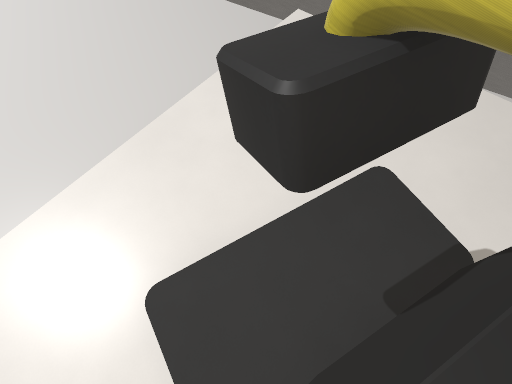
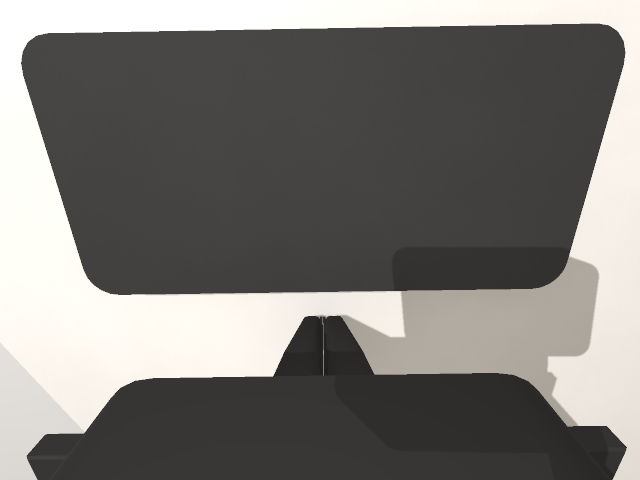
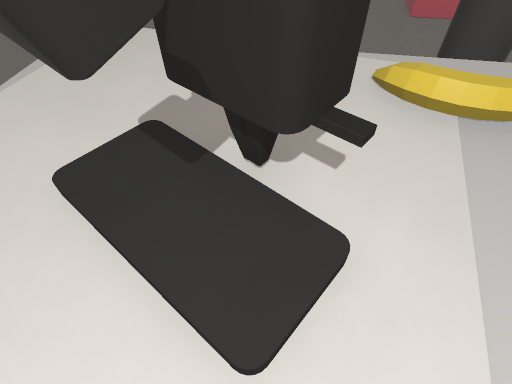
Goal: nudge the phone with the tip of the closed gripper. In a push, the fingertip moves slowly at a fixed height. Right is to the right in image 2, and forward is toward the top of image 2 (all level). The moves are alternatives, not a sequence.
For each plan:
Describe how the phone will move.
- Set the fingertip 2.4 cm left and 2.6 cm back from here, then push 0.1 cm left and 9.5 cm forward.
It slides, and turns clockwise by about 30° (seen from above).
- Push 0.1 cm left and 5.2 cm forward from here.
It slides along with almost no turn.
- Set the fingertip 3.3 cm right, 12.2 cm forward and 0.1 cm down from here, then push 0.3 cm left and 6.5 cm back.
It slides, and turns clockwise by about 20° (seen from above).
